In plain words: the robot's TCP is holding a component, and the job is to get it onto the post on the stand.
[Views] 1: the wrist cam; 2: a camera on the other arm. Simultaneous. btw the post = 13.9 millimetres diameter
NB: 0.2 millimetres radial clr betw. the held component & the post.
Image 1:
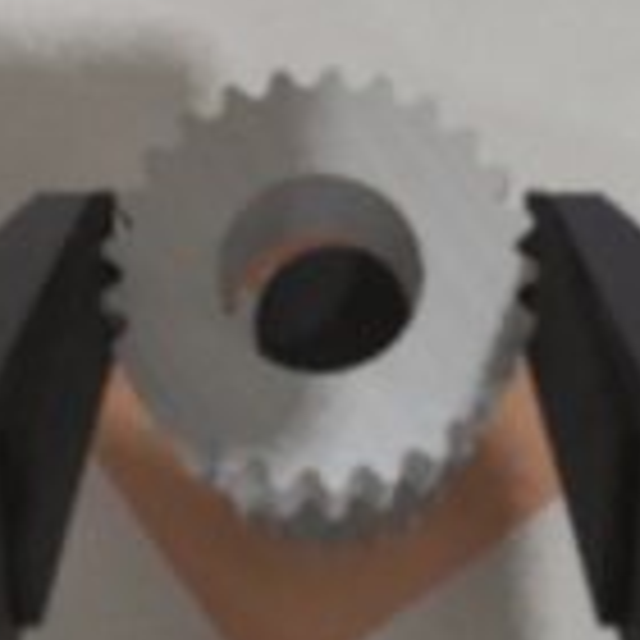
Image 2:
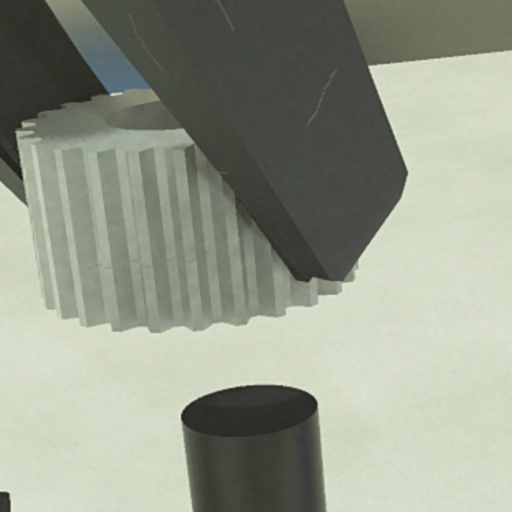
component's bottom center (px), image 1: [319, 324]
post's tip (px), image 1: [335, 323]
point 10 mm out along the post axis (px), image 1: [336, 295]
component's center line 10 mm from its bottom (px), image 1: [320, 293]
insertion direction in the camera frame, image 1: [0.00, 0.27, 0.96]
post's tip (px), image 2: [249, 409]
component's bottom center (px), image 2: [200, 279]
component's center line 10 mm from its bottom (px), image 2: [189, 175]
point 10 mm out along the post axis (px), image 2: [239, 314]
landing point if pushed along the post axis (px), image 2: [216, 417]
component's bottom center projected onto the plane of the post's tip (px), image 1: [319, 361]
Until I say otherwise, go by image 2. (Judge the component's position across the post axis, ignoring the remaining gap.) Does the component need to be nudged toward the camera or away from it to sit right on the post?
Away from it
